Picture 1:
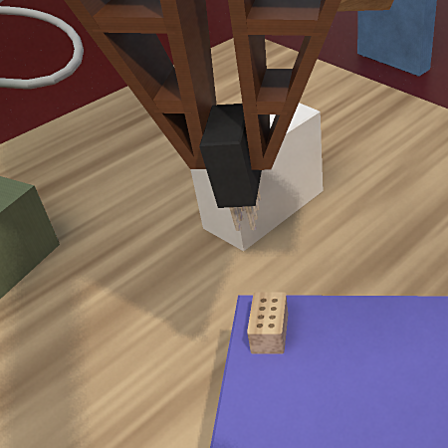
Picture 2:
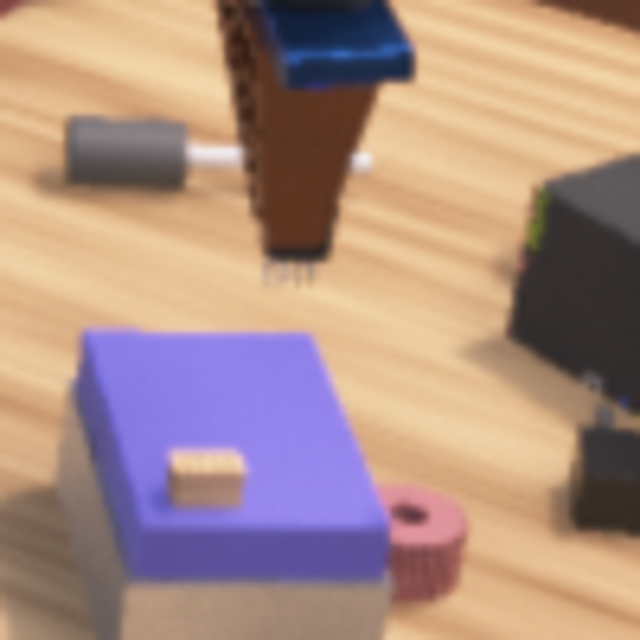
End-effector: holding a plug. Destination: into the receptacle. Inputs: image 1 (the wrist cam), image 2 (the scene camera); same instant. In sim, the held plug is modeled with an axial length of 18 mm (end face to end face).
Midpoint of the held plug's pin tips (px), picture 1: (248, 213)
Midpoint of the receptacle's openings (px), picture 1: (267, 312)
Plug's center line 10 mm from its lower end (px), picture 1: (236, 166)
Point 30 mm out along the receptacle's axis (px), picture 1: (252, 206)
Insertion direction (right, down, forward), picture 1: [-0.02, 0.71, 0.70]
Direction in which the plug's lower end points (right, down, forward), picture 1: [0.07, 0.69, 0.72]
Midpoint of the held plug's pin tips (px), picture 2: (287, 282)
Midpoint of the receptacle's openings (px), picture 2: (208, 463)
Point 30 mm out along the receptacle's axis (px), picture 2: (229, 314)
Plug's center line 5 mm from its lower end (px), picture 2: (292, 257)
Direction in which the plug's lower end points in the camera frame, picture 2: [-0.10, 0.82, 0.57]
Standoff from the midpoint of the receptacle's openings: 36.1 mm
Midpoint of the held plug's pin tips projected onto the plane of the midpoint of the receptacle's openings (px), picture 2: (260, 461)
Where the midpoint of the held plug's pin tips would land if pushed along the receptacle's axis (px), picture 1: (267, 345)

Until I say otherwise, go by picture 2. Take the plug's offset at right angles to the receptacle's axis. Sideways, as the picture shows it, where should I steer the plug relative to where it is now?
Further left

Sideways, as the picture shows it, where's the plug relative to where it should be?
Too far right

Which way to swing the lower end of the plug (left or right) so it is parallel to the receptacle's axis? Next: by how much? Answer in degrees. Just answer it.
3° right

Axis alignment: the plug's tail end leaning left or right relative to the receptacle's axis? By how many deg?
3° right

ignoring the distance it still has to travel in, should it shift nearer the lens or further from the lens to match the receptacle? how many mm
nearer the lens, 3.5 mm
